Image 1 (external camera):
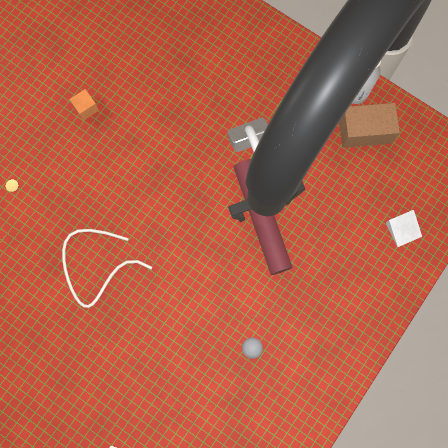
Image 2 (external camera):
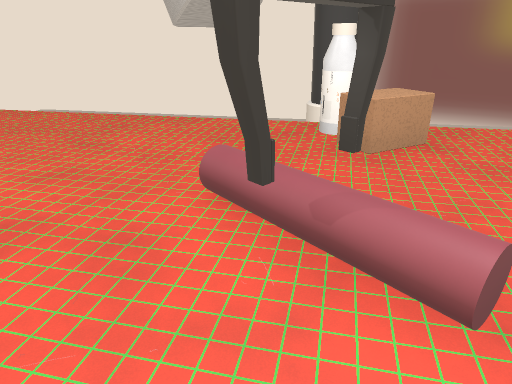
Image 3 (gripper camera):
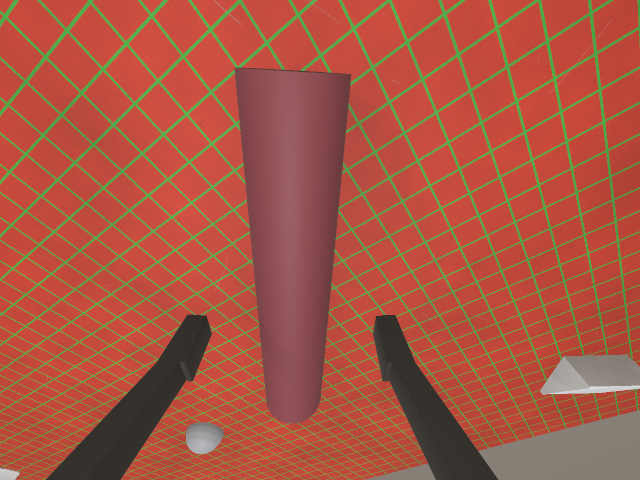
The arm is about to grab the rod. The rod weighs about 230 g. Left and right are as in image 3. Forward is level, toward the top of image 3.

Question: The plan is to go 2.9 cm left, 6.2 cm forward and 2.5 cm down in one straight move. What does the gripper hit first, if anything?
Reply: The rod
